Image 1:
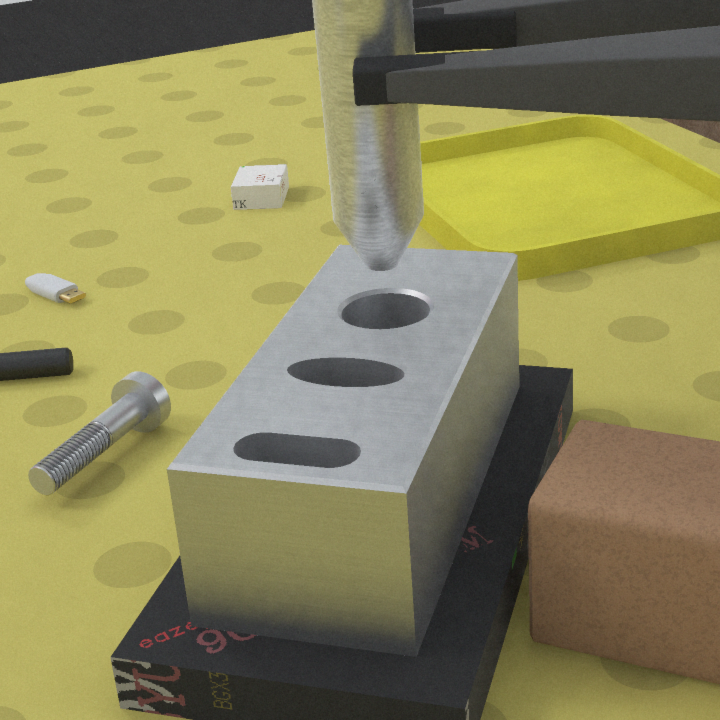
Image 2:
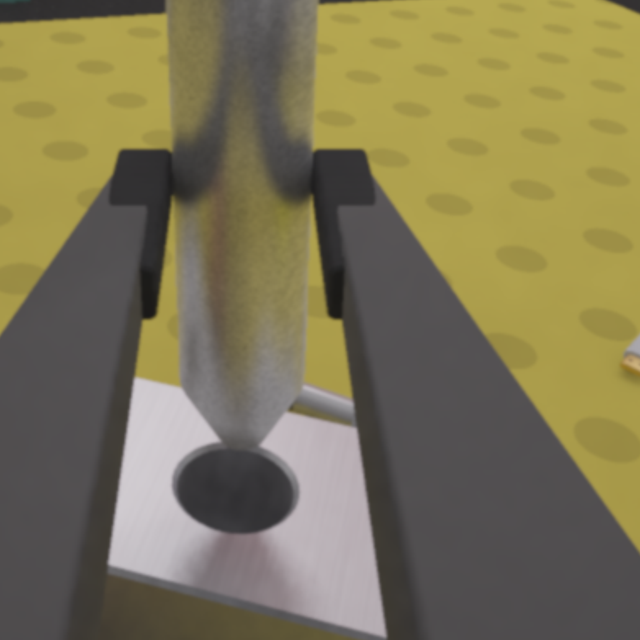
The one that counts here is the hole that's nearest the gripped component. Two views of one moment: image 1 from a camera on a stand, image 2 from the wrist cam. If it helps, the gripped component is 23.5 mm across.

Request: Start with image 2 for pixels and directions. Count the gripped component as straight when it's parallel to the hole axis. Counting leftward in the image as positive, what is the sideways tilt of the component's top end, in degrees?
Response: 5°
